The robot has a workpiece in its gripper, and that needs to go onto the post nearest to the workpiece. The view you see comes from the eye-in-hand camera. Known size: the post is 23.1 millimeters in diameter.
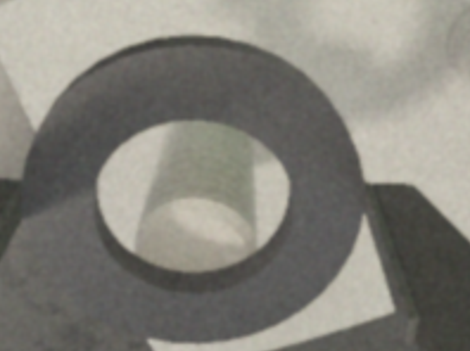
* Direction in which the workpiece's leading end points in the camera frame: [-0.07, -0.23, 0.97]
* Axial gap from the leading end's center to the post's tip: 4.0 mm
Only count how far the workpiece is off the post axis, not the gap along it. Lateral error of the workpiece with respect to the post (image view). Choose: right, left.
Left
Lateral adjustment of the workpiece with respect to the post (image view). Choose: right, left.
Right
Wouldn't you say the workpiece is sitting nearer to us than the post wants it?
Yes
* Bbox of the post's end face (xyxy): [142, 213, 247, 298]
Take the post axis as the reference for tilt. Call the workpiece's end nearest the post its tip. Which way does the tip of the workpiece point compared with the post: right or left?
Left
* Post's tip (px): (194, 258)
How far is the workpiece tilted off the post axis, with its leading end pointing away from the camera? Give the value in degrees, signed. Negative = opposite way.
1
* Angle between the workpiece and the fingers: 4°
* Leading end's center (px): (193, 193)
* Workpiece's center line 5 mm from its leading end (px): (193, 208)
